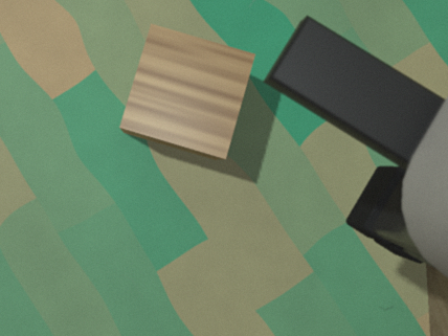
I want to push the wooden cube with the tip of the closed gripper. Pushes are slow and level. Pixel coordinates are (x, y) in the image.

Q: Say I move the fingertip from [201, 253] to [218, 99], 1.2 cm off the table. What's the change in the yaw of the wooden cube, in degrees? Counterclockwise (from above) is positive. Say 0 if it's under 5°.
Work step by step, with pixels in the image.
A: In the image, it goes mostly up.
The center of mass is at [185, 96].
The push's line passes right of the center of mass.
Pushing up, right of the center of mass, turns it counterclockwise.
Answer: 45
